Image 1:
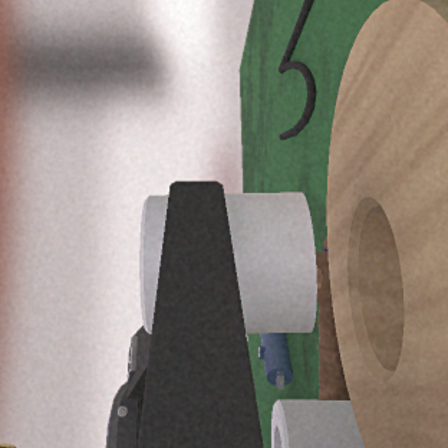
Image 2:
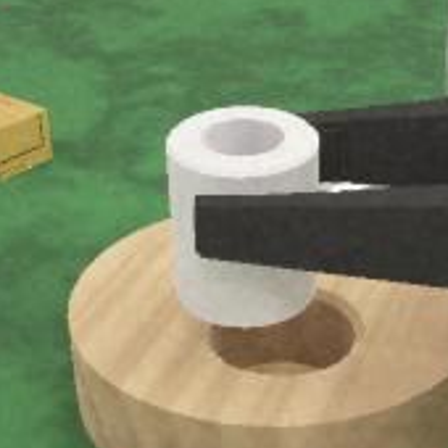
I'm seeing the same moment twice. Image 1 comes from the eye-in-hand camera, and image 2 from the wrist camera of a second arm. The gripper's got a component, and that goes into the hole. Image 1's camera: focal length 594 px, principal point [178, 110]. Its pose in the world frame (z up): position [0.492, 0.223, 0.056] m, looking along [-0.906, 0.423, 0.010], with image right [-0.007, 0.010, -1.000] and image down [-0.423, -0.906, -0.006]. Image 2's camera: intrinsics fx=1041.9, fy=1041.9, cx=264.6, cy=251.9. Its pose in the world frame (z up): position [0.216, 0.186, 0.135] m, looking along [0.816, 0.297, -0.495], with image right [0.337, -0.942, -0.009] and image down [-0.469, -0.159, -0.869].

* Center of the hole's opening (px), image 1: [371, 285]
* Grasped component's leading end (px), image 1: [304, 260]
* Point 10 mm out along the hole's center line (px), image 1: [317, 284]
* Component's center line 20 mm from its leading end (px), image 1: [202, 262]
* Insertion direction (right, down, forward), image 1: [1.00, 0.01, -0.01]
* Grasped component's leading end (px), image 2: [246, 285]
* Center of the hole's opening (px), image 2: [281, 326]
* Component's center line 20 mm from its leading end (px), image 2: [244, 193]
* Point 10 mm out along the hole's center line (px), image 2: [281, 282]
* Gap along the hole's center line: 11 mm
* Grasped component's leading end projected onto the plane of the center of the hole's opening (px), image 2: [247, 334]
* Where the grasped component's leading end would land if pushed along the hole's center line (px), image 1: [361, 261]
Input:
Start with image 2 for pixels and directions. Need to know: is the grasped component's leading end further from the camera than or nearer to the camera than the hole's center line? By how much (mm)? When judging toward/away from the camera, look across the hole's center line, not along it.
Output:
3 mm nearer
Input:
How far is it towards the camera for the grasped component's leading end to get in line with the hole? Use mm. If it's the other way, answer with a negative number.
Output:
-3
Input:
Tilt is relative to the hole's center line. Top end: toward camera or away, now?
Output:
toward
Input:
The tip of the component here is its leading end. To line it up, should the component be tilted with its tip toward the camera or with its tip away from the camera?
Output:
Tilt it 3° with its tip toward the camera.
